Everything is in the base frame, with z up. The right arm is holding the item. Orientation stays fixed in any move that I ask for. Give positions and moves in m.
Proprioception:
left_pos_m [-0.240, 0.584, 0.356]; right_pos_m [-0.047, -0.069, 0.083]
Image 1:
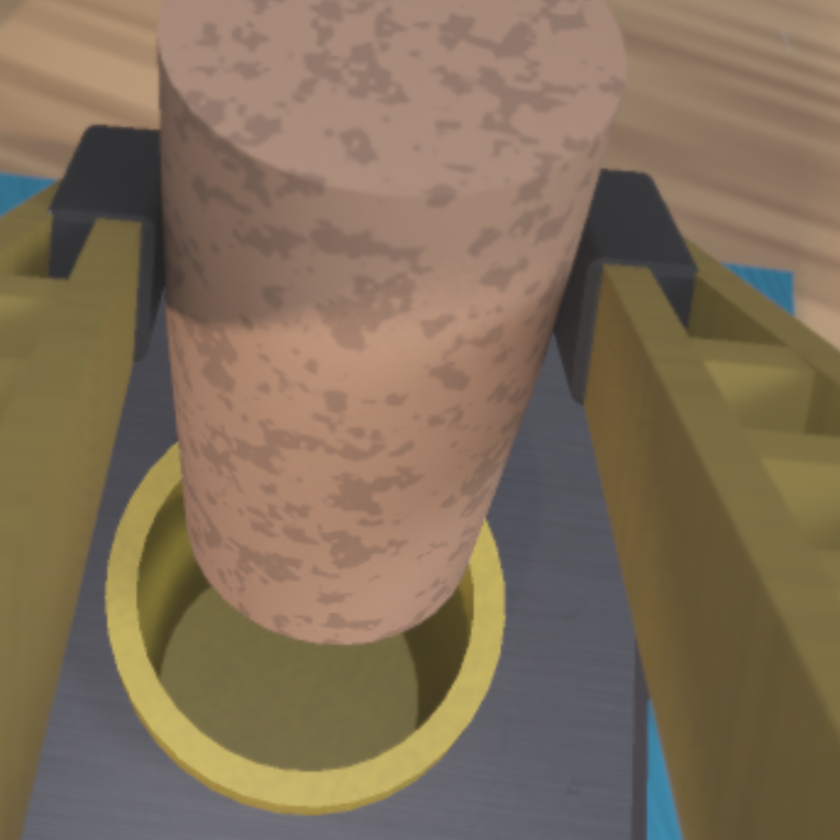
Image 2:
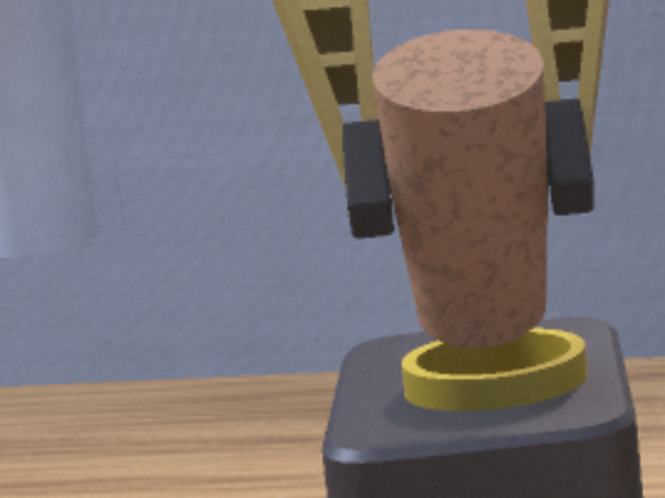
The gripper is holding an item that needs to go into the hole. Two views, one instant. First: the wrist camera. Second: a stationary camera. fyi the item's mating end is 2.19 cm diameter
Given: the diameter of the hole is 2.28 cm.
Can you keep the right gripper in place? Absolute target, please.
[-0.047, -0.069, 0.083]
